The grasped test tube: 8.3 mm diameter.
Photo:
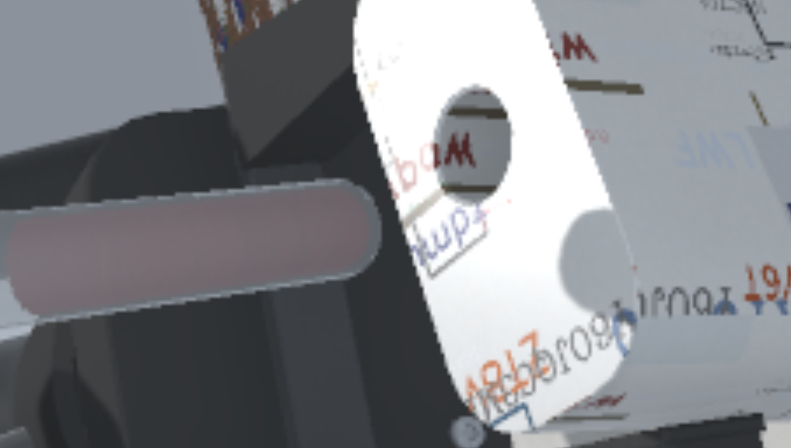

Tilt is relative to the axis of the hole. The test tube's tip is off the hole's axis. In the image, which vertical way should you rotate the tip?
Down

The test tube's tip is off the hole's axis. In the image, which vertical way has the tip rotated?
Up

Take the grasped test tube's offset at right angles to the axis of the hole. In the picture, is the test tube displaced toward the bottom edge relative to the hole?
Yes

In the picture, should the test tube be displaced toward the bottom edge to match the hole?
No

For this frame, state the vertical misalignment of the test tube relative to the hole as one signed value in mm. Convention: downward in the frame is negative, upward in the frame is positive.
-7.4 mm

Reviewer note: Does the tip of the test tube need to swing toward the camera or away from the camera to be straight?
The tip needs to swing 10° toward the camera.

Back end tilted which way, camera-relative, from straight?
Toward the camera.
